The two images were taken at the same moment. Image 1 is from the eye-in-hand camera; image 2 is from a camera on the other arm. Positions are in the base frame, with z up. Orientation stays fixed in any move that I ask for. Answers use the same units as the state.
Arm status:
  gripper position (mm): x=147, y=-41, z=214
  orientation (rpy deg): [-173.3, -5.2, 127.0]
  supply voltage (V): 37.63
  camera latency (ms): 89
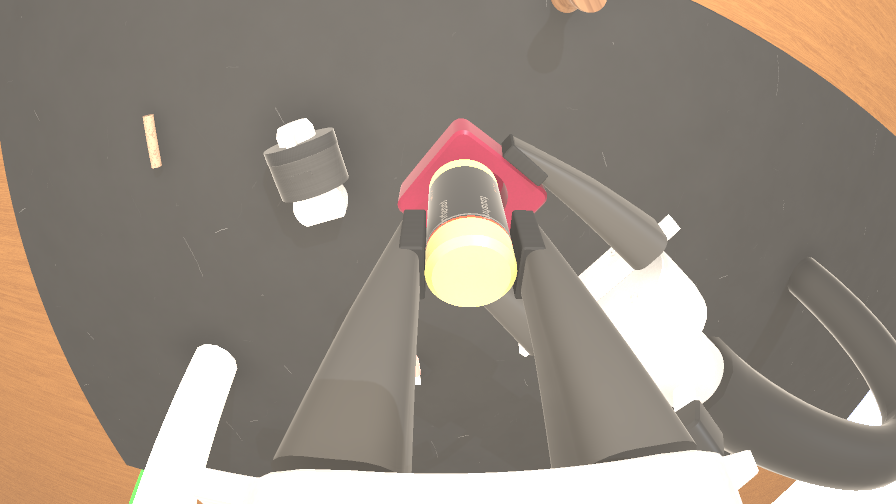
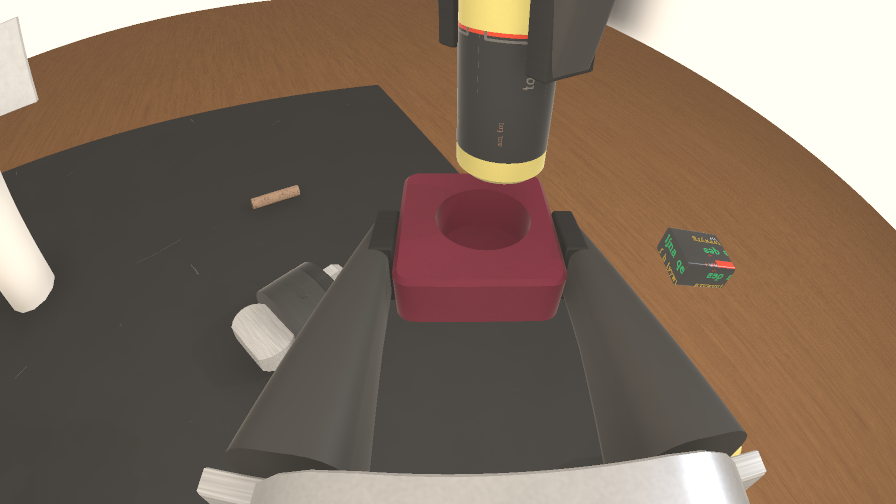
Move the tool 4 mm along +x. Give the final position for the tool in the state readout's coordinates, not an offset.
x=151, y=-41, z=214
